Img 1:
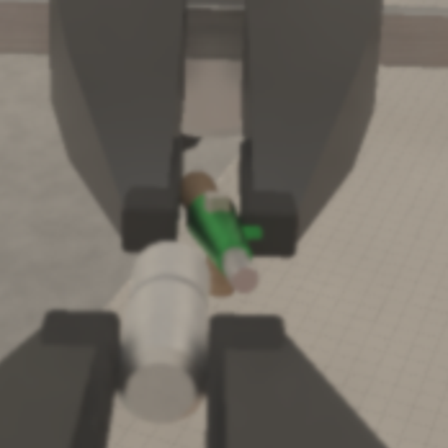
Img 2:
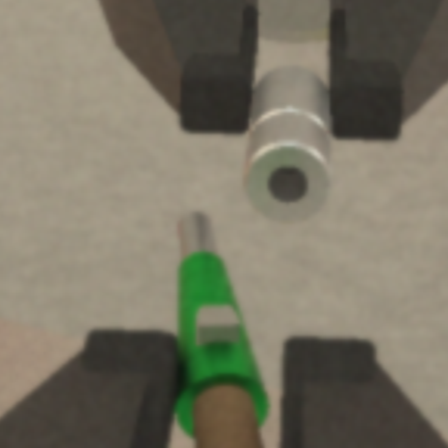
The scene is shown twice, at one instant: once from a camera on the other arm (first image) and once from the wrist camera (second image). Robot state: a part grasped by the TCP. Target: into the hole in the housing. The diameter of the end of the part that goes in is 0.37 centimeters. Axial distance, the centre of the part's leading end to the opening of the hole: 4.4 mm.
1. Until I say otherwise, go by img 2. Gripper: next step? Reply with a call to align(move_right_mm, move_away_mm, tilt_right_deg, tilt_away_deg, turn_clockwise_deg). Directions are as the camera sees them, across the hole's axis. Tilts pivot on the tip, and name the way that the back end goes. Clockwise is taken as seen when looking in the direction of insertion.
align(8.9, -3.6, -10, -9, 0)
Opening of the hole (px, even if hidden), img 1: (171, 274)
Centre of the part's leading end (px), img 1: (245, 280)
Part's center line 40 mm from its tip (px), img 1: (197, 192)
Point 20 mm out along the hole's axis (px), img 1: (177, 202)
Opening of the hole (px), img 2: (287, 184)
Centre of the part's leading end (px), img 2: (195, 226)
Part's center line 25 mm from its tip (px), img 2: (221, 402)
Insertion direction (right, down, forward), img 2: [0.04, -0.29, 0.95]
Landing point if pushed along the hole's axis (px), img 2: (198, 206)
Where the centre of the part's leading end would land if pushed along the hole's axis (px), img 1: (246, 298)
